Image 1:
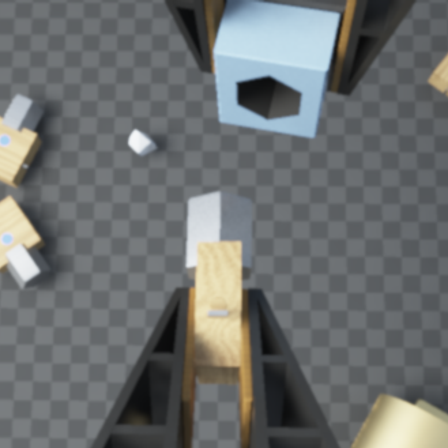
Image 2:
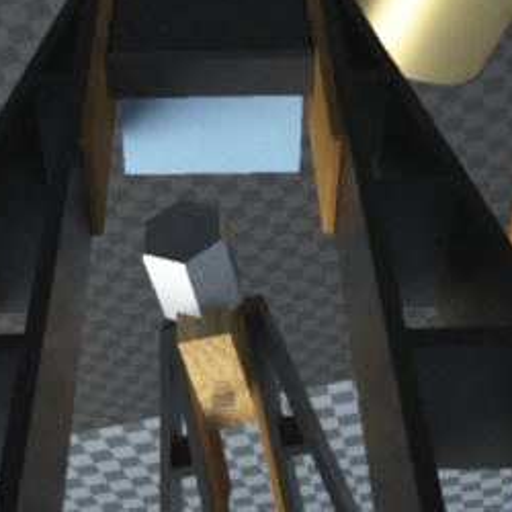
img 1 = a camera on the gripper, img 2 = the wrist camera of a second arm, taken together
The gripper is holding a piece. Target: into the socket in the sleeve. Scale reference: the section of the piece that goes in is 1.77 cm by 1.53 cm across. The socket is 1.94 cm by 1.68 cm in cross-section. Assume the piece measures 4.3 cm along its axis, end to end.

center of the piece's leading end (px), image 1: (220, 205)
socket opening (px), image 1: (268, 98)
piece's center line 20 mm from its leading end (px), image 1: (219, 282)
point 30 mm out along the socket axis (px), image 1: (243, 204)
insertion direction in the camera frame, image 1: [0.23, -0.95, 0.23]
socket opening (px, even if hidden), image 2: (211, 115)
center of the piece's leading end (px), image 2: (182, 230)
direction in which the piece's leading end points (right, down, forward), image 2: [-0.22, -0.81, -0.55]
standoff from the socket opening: 30.0 mm
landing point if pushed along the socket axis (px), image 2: (176, 104)
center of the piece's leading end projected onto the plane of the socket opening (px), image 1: (245, 102)

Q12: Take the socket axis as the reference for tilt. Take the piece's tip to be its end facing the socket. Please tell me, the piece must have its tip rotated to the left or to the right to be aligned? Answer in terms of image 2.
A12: To the right.

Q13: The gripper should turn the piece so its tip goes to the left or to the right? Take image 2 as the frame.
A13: So the tip goes to the right.

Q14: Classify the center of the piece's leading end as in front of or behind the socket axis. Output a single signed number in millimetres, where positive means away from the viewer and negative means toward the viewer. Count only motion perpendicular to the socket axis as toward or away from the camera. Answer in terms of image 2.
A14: 3.1

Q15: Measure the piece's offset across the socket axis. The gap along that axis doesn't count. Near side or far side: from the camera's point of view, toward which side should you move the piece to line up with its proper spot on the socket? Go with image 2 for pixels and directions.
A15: Near side

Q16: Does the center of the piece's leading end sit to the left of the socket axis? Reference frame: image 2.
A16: yes

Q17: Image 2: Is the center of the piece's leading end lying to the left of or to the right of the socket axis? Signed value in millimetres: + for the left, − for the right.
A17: 5.8

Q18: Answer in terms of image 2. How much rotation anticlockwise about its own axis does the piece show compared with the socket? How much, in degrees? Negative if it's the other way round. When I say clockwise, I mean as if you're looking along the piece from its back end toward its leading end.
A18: -2.8

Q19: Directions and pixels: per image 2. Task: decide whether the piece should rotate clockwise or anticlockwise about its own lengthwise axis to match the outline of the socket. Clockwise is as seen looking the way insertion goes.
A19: anticlockwise

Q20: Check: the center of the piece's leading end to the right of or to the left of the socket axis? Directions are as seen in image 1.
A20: left

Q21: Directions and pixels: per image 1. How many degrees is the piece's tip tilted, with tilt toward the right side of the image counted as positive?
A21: -12.1°

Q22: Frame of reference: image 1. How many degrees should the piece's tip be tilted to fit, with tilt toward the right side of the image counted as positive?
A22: 12.1°
